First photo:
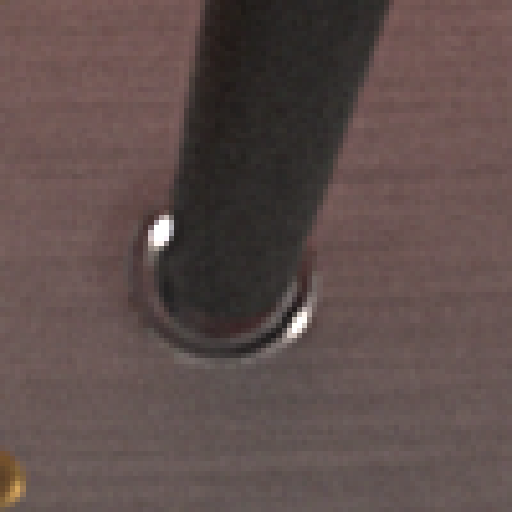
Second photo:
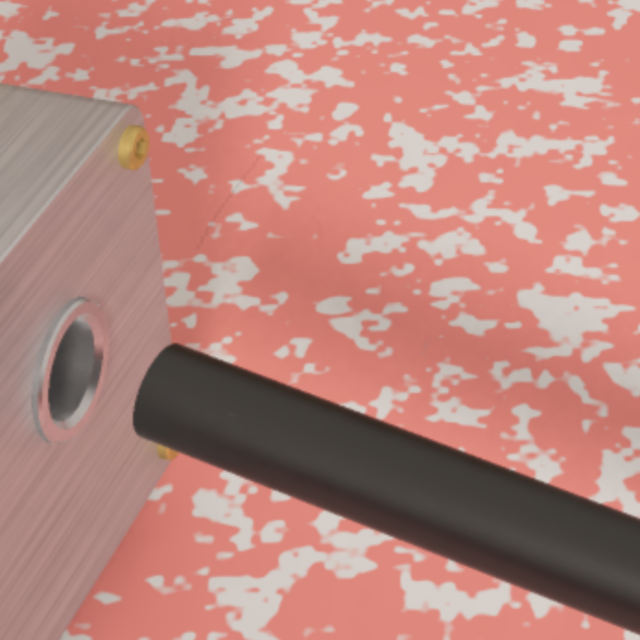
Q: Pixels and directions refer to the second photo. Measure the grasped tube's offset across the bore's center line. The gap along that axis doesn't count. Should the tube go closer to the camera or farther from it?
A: Farther
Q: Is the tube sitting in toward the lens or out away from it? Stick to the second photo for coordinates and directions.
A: in
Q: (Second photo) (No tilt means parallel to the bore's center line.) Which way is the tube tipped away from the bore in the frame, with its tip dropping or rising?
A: rising
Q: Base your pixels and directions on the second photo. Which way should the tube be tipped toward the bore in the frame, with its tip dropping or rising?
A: dropping
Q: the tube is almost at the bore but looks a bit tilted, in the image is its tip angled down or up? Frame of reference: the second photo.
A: its tip is angled up.
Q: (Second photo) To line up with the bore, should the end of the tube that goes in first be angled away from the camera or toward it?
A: toward
